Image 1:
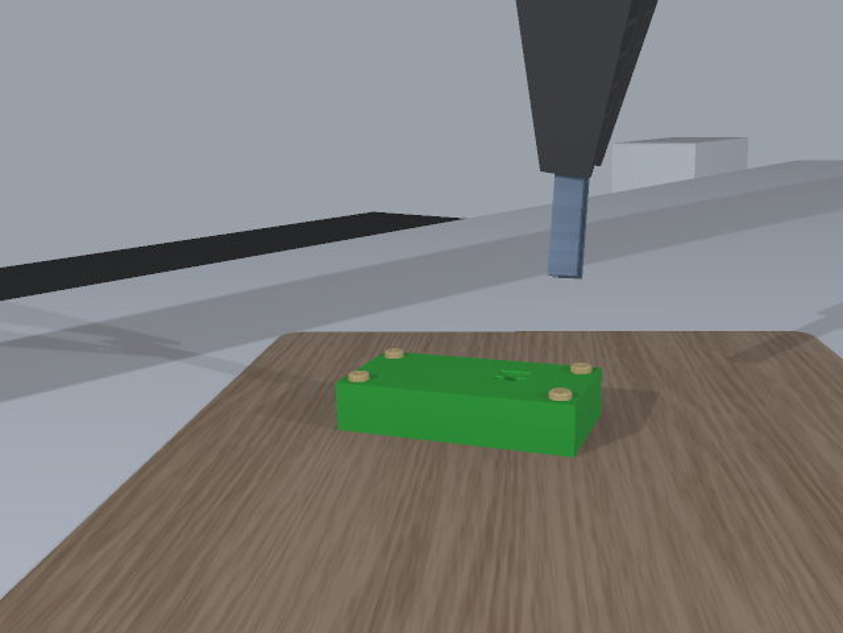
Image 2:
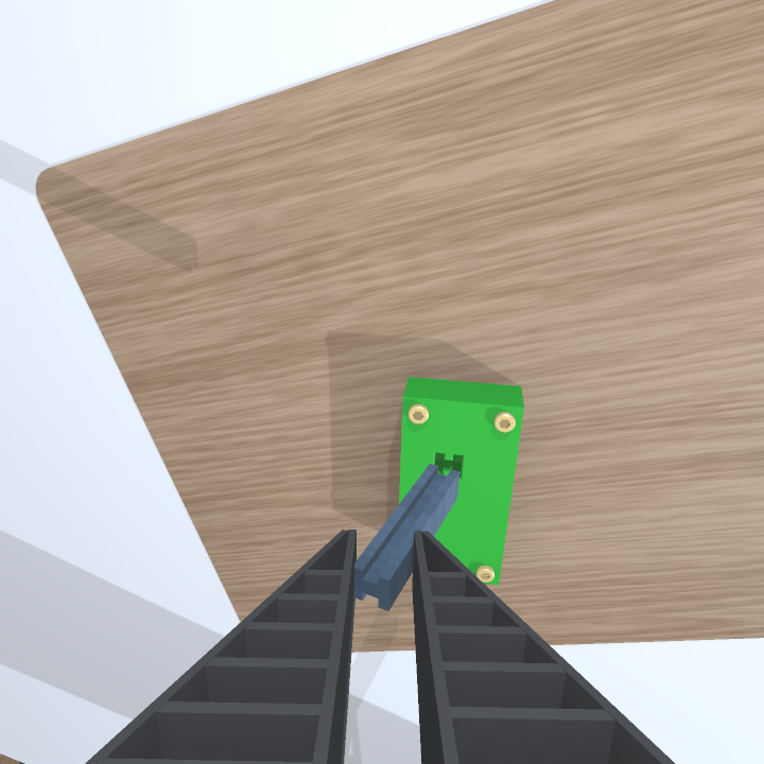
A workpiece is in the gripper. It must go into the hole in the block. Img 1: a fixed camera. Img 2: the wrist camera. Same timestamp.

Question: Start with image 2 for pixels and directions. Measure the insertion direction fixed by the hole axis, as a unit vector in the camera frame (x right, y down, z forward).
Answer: [0.17, -0.42, 0.89]
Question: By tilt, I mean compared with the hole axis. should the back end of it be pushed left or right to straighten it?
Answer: right
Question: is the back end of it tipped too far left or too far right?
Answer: left
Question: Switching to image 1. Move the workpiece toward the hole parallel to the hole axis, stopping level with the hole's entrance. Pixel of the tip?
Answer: [564, 379]
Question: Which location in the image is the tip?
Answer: [564, 276]
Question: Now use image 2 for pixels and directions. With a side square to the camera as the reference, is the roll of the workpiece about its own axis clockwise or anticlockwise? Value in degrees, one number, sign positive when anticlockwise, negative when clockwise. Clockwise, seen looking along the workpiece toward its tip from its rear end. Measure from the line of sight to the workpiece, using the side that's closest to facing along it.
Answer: +24
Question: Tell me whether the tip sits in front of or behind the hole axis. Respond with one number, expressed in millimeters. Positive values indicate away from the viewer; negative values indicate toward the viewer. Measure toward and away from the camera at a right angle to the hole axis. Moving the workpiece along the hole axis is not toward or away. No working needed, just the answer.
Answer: -16.8
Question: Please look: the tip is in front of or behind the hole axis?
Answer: in front
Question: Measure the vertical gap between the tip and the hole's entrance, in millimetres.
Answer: 32.2 mm
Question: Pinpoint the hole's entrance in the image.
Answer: [447, 466]
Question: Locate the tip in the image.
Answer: [443, 480]
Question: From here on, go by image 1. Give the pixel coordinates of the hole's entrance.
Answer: [511, 375]
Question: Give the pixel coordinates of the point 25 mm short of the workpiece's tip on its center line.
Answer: [571, 194]
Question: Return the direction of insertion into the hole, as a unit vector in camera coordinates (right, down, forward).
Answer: [0.03, 0.97, 0.23]
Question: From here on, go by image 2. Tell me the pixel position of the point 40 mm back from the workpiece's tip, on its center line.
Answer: [377, 578]
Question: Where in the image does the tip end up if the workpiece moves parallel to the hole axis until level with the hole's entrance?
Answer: [450, 423]
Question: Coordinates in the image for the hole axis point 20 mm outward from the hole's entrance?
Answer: [443, 502]
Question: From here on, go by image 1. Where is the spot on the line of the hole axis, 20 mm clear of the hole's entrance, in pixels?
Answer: [511, 313]
